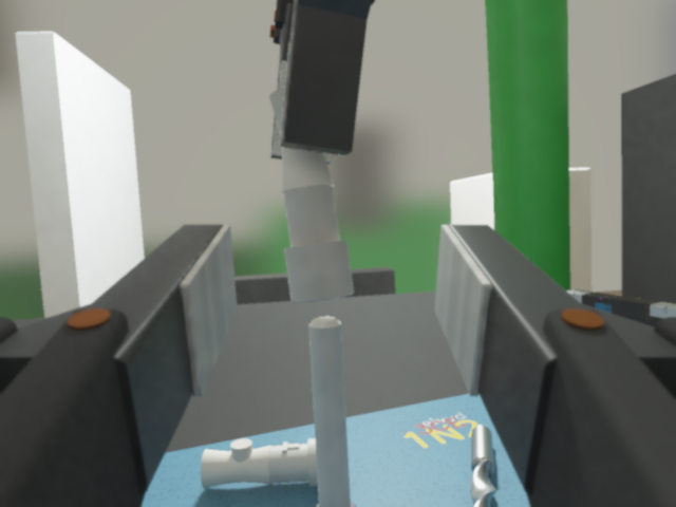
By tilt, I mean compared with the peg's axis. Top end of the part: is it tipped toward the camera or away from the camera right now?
away
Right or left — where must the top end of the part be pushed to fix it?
It must be pushed to the right.
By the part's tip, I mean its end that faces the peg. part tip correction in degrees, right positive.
-5
